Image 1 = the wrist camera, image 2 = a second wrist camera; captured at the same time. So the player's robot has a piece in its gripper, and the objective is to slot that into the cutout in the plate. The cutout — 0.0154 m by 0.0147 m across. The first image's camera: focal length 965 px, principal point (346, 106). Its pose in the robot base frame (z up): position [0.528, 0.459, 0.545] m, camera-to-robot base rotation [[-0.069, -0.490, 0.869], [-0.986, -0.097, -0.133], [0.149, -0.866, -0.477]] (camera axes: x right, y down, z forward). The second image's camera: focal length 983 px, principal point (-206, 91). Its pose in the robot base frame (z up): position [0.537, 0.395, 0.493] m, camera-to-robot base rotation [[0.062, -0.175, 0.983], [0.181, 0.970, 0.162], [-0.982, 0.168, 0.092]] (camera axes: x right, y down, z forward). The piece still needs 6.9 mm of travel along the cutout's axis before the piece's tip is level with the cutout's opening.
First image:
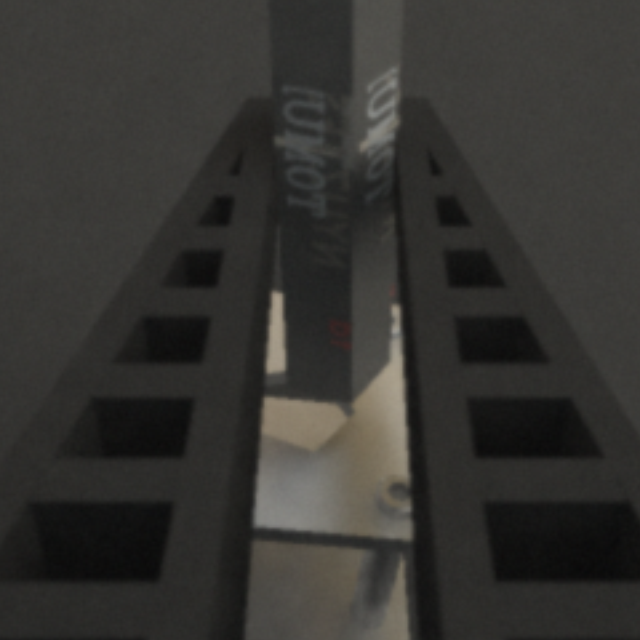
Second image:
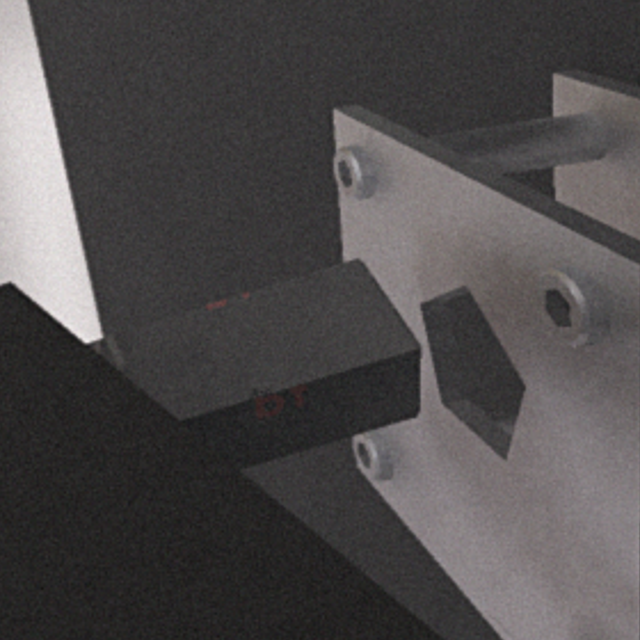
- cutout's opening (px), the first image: (297, 405)
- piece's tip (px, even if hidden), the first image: (334, 364)
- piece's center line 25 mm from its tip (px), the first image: (332, 218)
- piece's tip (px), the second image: (379, 330)
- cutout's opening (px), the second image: (469, 366)
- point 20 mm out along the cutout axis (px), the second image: (242, 397)
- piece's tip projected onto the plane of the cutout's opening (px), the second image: (459, 319)
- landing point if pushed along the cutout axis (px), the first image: (326, 401)

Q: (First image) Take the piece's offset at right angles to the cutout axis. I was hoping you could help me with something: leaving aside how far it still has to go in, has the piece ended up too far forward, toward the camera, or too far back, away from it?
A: back

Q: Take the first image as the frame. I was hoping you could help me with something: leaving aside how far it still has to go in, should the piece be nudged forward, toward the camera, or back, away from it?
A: forward

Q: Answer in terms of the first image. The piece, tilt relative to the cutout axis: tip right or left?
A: right

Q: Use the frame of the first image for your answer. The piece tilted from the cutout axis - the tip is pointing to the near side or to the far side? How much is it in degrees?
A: 3.9° to the far side

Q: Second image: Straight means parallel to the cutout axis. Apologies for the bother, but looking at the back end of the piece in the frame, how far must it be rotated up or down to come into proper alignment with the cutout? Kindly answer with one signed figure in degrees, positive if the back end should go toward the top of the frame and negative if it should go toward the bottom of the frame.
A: +8.9°
